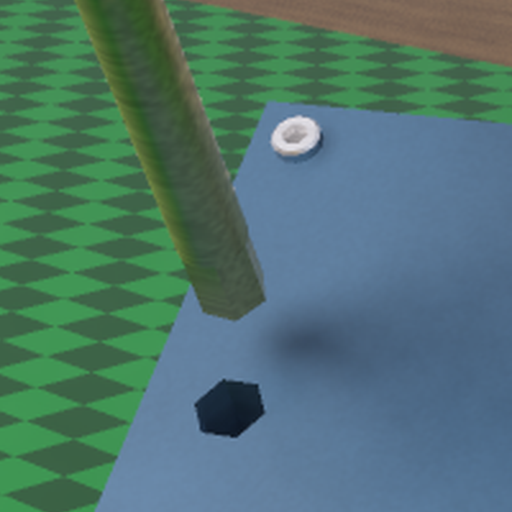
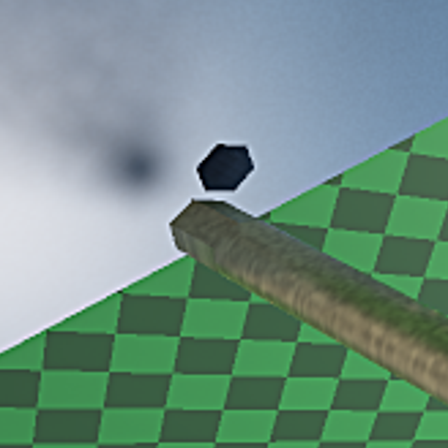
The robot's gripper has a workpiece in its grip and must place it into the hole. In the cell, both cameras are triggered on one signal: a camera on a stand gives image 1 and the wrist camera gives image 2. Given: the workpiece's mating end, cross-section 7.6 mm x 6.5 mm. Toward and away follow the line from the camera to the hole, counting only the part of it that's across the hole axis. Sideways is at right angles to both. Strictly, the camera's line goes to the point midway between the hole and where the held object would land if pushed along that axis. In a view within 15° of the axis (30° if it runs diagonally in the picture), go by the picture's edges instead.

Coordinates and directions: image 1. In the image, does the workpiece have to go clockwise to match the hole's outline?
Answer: No.
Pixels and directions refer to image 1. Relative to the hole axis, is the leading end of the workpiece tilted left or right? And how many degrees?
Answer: 0°
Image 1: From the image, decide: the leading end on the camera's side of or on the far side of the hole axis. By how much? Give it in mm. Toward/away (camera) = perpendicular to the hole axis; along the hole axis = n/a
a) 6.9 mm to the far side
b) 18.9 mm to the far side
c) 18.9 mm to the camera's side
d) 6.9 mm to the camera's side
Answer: a
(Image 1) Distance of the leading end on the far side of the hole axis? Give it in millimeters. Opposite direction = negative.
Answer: +6.9
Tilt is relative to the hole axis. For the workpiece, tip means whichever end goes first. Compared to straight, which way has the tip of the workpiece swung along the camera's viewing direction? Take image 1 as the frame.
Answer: Away from the camera
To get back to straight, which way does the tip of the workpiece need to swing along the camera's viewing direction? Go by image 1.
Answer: Toward the camera
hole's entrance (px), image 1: (229, 408)
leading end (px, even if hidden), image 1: (234, 294)
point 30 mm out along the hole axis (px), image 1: (153, 228)
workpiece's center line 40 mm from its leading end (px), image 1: (137, 47)
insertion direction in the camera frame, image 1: [0.33, 0.59, 0.73]
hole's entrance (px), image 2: (226, 168)
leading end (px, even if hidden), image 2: (198, 223)
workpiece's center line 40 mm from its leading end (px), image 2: (418, 343)
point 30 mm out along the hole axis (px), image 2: (366, 249)
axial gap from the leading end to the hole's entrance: 8.4 mm
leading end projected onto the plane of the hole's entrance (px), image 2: (162, 200)
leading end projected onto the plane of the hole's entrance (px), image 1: (253, 343)
